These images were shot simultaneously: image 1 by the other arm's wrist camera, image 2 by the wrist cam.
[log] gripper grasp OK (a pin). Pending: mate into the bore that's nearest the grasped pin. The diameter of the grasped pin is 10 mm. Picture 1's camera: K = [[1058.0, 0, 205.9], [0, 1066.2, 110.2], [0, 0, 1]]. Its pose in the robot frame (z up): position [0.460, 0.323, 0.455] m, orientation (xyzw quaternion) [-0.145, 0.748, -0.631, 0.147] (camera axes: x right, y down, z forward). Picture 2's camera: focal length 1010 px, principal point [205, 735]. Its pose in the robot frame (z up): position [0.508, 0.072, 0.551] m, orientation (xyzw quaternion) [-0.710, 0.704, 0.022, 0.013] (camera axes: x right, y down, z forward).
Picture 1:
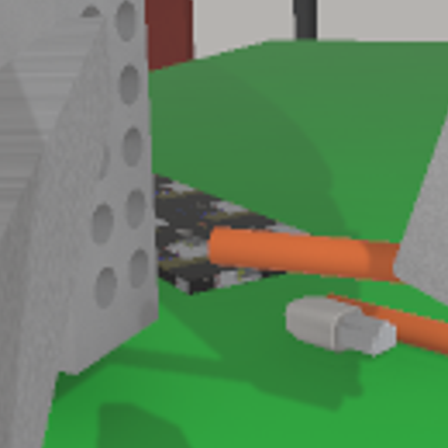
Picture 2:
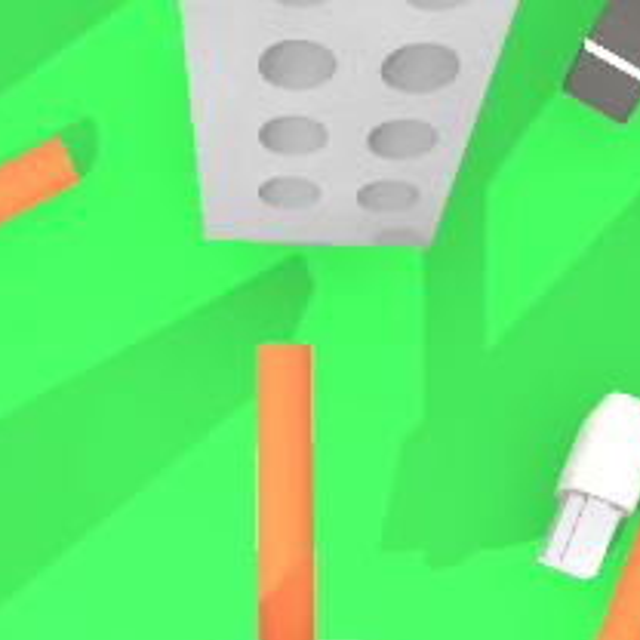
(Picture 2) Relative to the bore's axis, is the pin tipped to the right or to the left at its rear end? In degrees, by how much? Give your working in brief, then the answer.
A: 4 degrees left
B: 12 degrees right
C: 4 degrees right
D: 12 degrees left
Leading end at [283, 351]
50 mm back along its center line: [287, 635]
If it were straight, that would be at [265, 635]
The difference has a component of 21.7 px to the right
At about 5.66 px/mm, that's 21.7 / 5.66 = 3.8 mm
Its rear end leans asin(3.8 / 50) = 4° that way, so its leading end points to the left
Answer: C
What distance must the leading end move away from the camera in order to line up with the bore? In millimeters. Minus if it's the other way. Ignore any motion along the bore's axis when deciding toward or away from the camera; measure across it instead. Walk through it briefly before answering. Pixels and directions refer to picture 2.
Picture 2: leading end at [283, 351], bore at [292, 136]
Picture 1: leading end at [215, 245], bore at [102, 224]
Let g be the gap along the axis, d the offset away from picture 2's camera, and s the offset to the right in picture 2
s ≈ 0.6 mm
In picture 2 it looks 32.5 mm out along the axis: 0.87 g + 0.5 d = 32.5
In picture 1 it looks 2.5 mm across the axis (down is positive): 0.95 d - 0.31 s = 2.5
Solving: g = 35.7 mm, d = 2.8 mm
Answer: -2.8
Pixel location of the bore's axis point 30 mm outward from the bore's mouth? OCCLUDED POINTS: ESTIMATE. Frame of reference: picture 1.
[194, 234]
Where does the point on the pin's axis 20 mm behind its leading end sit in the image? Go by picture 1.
[285, 252]
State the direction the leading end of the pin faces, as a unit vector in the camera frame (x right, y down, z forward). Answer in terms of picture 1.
[-0.92, -0.04, 0.38]
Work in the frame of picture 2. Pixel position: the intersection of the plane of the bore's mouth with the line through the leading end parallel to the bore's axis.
[295, 145]
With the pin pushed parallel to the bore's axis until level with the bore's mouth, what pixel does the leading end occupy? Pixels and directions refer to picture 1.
[104, 233]
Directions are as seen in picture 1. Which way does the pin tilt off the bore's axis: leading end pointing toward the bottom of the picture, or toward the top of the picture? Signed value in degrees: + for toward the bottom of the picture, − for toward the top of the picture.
1
